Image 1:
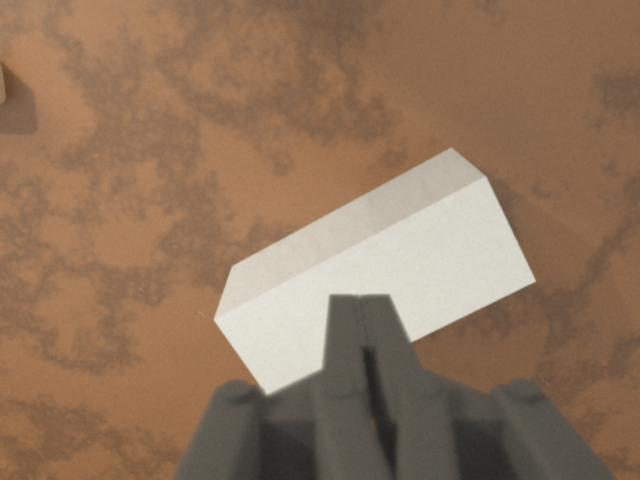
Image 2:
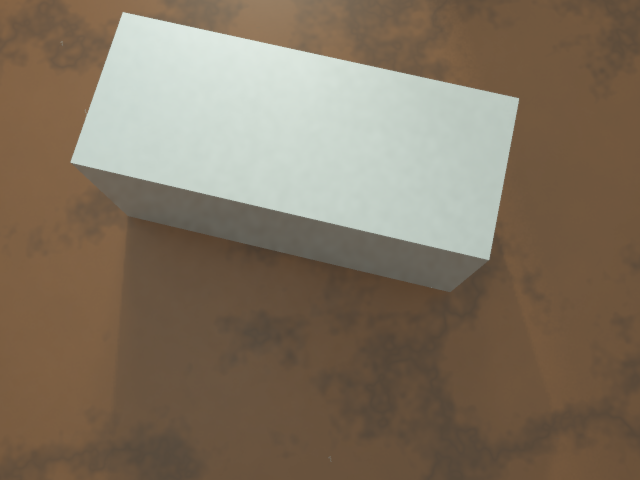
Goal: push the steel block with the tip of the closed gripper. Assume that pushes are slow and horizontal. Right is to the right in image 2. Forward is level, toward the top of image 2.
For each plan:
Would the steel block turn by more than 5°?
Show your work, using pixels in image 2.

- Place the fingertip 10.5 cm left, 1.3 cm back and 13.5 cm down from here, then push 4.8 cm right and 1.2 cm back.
Center of mass: (300, 164)
Path: (46, 125) to (180, 156)
The line of the push goes through the center of mass.
That leaves almost no lever to turn it.
Answer: No
